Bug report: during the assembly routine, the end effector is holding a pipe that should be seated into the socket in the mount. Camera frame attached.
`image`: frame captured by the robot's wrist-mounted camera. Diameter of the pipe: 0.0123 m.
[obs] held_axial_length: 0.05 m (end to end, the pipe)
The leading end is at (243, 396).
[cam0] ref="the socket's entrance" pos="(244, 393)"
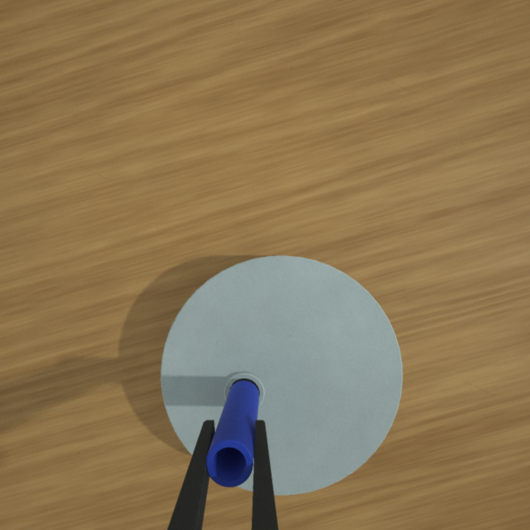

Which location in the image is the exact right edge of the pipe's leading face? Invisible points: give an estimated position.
(259, 398)
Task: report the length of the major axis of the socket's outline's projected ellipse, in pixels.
31
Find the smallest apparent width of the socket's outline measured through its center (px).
30
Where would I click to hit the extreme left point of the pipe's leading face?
(228, 393)
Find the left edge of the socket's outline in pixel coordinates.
(229, 391)
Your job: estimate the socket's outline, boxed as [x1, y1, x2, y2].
[228, 378, 259, 408]
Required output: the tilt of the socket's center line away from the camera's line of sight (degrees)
22
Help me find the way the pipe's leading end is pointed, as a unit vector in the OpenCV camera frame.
[0.02, 0.01, 1.00]
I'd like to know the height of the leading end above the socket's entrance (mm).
3
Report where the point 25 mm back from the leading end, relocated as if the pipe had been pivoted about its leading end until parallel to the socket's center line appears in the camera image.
(238, 426)
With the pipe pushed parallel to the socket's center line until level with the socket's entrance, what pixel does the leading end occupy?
(244, 393)
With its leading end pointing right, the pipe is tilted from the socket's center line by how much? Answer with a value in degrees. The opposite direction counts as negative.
1
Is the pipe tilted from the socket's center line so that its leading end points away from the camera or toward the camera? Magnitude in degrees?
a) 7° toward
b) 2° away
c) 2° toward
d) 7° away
b
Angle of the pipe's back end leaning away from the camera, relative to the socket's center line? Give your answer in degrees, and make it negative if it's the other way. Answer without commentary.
-2
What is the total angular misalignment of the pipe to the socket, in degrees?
3
